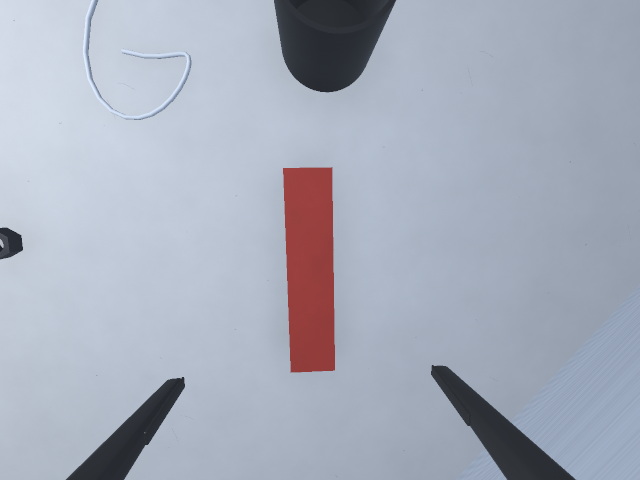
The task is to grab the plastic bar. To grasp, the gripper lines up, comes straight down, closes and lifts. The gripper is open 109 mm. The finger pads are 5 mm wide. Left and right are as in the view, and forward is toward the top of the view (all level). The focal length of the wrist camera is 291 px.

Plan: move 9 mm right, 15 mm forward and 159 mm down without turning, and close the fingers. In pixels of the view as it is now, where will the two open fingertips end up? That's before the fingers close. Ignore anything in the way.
(260, 264) and (372, 261)

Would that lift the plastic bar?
Yes.

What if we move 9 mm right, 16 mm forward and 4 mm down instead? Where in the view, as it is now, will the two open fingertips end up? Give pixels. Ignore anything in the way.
(207, 342) and (448, 332)

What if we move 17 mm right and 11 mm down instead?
(231, 367) and (456, 357)
